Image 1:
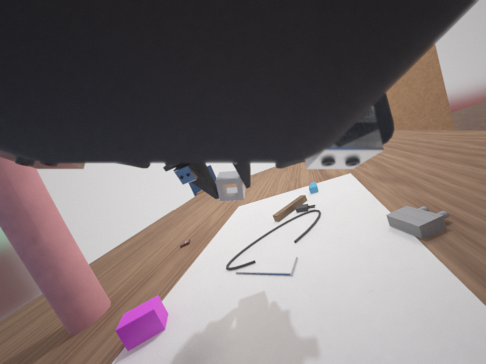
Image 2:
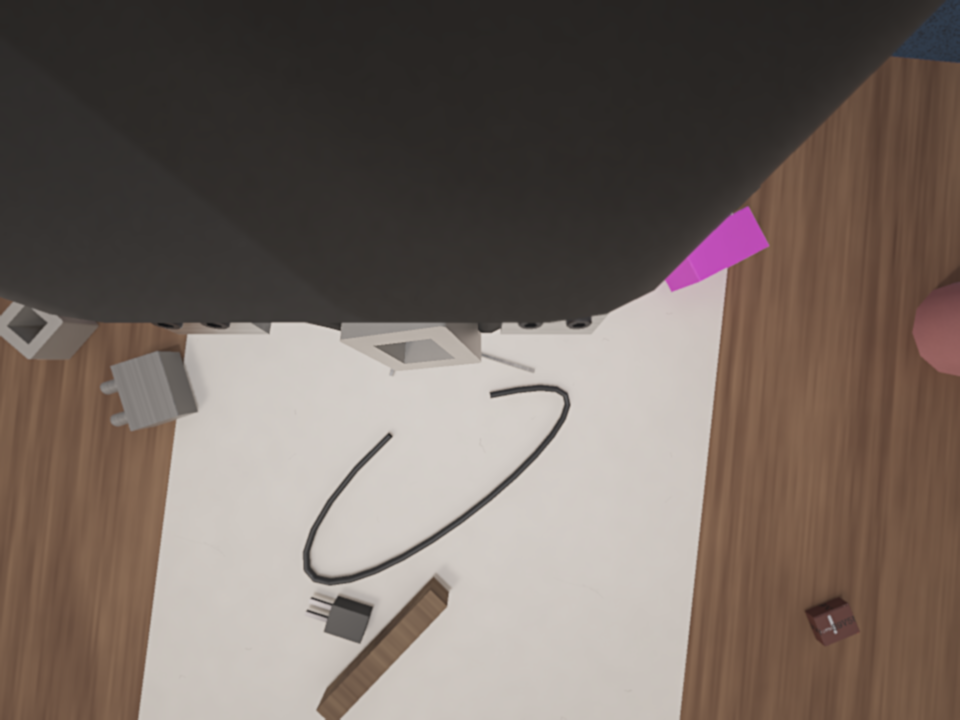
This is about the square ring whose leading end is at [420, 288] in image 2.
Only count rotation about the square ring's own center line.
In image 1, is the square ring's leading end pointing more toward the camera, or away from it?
Toward

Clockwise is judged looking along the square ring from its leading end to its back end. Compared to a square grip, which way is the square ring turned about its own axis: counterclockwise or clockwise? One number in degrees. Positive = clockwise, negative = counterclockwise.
+18
